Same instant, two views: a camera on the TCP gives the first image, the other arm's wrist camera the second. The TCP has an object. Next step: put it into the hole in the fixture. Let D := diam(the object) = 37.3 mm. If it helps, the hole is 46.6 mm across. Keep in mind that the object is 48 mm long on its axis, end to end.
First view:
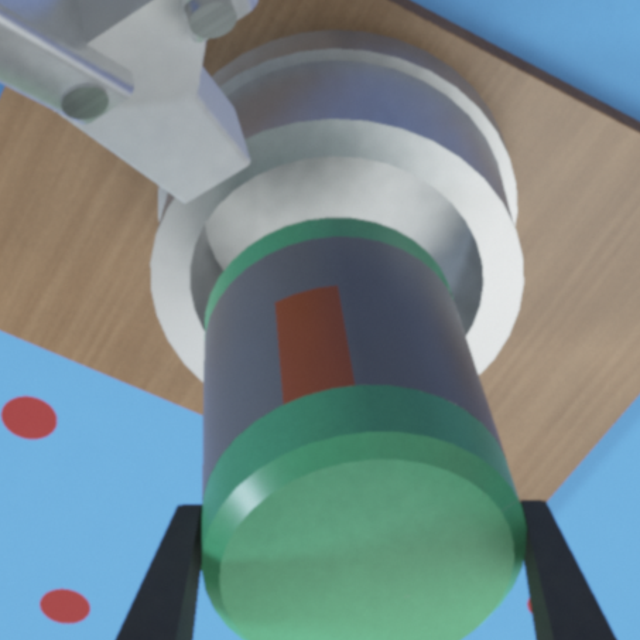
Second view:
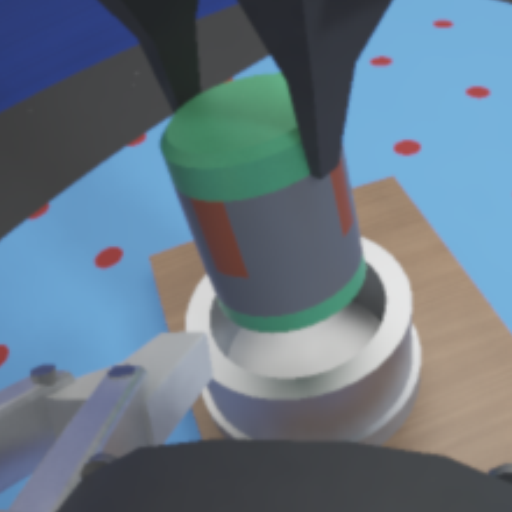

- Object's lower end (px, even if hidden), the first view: (328, 316)
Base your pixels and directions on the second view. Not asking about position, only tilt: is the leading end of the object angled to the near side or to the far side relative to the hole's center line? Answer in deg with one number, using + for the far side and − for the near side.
-4
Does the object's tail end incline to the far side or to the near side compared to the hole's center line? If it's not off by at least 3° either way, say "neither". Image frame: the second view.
Far side
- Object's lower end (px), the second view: (292, 283)
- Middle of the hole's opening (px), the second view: (296, 304)
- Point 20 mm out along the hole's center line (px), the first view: (335, 367)
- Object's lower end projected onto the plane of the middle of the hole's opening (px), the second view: (297, 308)
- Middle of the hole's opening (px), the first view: (336, 286)
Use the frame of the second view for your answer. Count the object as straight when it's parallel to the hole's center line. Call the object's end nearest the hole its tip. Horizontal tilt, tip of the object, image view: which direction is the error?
Right
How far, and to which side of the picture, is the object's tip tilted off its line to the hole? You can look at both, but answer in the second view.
4° to the right
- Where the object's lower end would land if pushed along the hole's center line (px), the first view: (329, 281)
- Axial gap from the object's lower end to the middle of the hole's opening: 9 mm
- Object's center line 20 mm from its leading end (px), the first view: (342, 404)
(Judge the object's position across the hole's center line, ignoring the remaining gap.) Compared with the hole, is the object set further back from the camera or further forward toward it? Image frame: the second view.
Further forward
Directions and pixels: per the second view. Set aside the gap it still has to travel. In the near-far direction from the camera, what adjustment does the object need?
Move it farther from the camera.
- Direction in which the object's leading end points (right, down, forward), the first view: [-0.09, -0.45, 0.89]
